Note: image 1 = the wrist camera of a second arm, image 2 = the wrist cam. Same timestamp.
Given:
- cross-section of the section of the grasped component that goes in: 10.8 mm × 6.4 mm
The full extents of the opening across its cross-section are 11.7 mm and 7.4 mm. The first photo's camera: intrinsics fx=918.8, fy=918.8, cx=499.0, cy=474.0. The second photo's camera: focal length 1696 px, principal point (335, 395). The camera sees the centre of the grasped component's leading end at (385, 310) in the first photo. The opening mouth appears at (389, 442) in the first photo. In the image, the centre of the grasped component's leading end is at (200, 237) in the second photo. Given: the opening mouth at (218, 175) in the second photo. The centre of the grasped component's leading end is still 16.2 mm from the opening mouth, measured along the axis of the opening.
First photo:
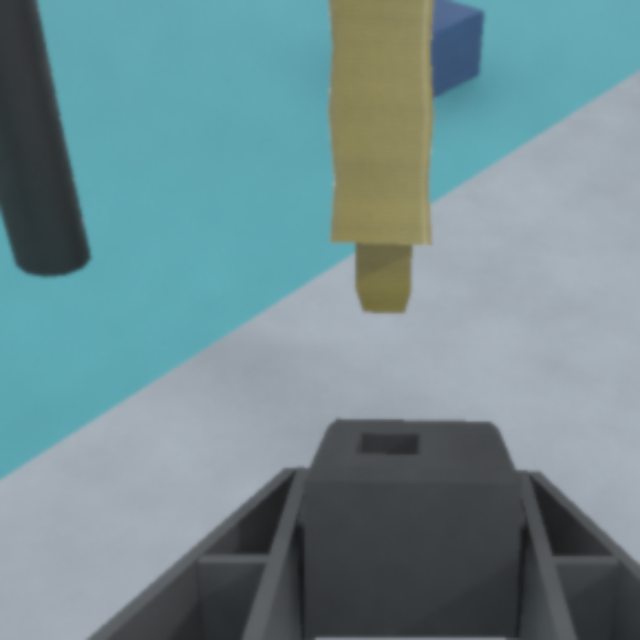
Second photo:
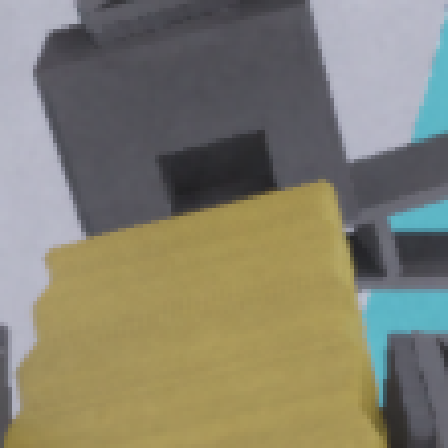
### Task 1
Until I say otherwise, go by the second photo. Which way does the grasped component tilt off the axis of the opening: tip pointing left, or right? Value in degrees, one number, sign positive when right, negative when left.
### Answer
0

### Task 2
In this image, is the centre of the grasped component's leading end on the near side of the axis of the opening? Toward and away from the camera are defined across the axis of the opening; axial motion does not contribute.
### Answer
no
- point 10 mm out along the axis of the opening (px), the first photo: (389, 362)
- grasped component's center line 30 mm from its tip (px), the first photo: (385, 44)
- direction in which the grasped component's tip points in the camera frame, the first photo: [-0.03, 0.97, 0.25]
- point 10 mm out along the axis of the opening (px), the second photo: (218, 206)
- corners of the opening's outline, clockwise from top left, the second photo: (155, 156), (262, 130), (279, 194), (174, 220)
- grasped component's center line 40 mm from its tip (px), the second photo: (198, 417)
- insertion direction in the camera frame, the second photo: [-0.06, -0.43, 0.90]
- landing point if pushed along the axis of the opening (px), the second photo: (202, 185)
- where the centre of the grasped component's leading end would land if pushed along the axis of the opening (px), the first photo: (384, 439)
